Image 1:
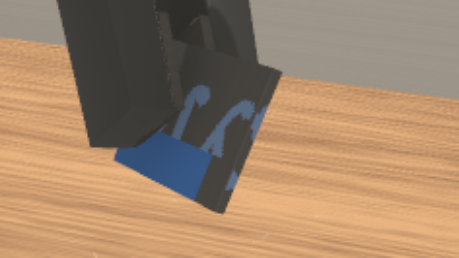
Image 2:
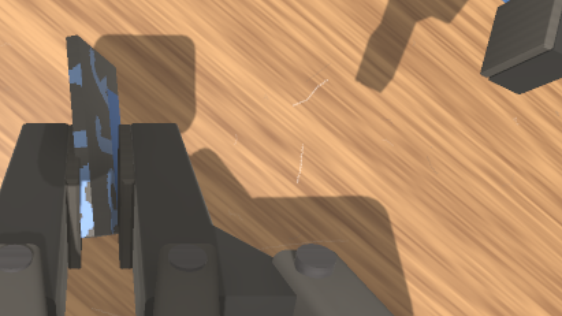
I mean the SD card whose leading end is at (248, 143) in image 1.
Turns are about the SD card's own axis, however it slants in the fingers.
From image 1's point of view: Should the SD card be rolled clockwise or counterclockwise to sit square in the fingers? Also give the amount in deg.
Counterclockwise, 15.7°

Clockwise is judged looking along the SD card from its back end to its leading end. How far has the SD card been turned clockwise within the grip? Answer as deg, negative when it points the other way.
-15.7
